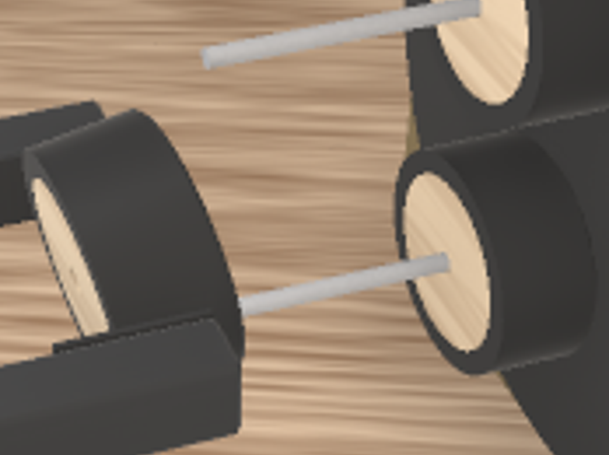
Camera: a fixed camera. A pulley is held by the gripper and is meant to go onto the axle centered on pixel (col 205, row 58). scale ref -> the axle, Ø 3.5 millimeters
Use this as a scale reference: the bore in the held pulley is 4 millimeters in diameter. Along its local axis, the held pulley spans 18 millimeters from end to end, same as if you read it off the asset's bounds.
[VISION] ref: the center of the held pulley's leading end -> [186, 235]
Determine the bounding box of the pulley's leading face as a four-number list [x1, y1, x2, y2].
[129, 106, 247, 365]
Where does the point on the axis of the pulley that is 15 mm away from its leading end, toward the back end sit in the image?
[93, 272]
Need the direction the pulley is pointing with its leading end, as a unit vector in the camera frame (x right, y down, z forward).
[0.93, -0.35, 0.14]
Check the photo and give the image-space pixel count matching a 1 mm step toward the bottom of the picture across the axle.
6.4
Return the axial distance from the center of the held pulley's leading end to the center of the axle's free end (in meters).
0.011 m
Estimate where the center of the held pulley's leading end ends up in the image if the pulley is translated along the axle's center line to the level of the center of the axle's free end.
[258, 220]
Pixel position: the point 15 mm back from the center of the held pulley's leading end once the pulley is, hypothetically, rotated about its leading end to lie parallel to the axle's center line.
[90, 256]
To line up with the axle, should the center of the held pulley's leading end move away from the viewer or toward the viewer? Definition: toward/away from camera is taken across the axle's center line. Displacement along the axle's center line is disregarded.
Away
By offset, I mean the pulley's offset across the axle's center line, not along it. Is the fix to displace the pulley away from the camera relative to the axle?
Yes
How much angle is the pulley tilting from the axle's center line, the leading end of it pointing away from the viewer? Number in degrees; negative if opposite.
-2.8
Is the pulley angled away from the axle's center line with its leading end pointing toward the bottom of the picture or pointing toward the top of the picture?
Up
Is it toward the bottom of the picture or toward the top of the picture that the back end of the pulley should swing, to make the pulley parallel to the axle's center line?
Up
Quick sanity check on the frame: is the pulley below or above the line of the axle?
Below
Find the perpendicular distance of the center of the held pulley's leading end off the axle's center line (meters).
0.027 m
